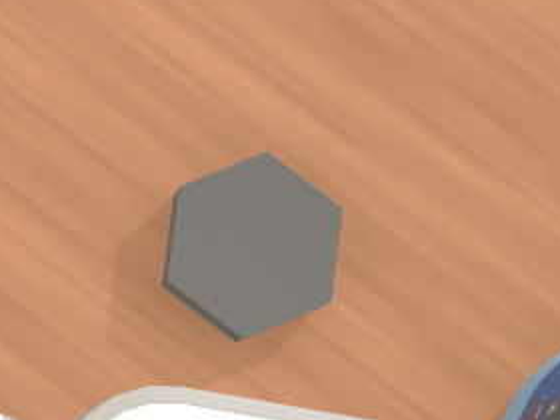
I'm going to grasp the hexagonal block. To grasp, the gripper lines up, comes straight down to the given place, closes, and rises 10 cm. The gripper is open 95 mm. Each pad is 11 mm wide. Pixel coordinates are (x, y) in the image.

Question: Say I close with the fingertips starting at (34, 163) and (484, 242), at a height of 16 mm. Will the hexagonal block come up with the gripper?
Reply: No
